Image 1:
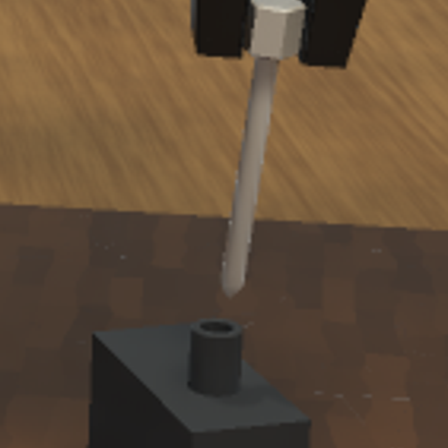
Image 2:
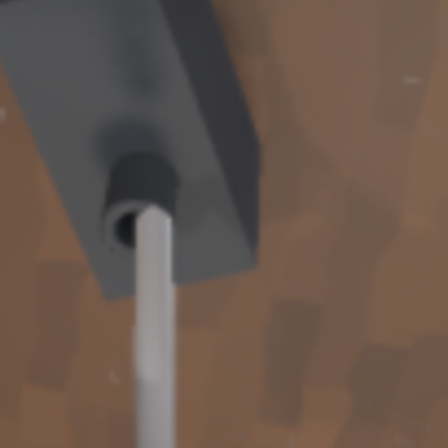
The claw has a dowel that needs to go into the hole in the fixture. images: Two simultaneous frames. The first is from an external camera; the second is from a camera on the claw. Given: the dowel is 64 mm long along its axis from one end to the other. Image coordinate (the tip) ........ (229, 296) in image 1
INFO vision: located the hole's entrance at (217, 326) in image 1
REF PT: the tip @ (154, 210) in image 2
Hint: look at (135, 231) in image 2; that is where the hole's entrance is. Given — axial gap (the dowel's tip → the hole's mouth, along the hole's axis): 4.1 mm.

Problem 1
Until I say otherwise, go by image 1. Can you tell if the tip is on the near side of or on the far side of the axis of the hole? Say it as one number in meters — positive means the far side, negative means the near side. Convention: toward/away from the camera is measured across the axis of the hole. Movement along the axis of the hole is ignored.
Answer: 0.0067
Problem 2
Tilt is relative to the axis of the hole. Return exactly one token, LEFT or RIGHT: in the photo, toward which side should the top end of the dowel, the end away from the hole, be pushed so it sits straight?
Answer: LEFT
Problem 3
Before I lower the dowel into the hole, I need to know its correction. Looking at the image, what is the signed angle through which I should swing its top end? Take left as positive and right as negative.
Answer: 5°
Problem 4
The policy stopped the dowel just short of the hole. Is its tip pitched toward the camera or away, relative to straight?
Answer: Its tip is pitched away from the camera.
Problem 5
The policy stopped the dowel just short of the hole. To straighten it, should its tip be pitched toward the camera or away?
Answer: Its tip should be pitched toward the camera.
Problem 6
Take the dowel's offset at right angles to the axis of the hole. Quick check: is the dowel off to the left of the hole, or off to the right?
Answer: It's off to the right.
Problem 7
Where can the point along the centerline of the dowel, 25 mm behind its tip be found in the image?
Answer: (247, 183)
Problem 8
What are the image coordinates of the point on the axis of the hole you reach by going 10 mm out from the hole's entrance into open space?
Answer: (219, 279)
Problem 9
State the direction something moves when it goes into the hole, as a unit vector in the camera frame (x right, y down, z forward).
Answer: [0.01, 0.95, 0.30]
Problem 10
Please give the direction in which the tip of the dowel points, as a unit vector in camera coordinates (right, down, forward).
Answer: [-0.06, 0.92, 0.38]
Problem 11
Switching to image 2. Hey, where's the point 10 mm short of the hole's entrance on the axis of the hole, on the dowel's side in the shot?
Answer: (129, 273)
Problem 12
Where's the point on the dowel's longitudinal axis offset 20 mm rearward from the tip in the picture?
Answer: (154, 310)
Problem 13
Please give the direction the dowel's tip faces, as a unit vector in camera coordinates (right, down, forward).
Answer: [0.00, -0.68, 0.74]
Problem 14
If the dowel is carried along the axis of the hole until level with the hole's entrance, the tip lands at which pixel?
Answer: (156, 193)
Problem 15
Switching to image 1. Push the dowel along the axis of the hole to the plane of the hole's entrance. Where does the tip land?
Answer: (228, 315)
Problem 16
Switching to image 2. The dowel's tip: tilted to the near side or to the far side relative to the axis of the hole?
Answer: Near side
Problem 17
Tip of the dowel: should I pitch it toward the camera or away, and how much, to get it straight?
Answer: Away, 4°
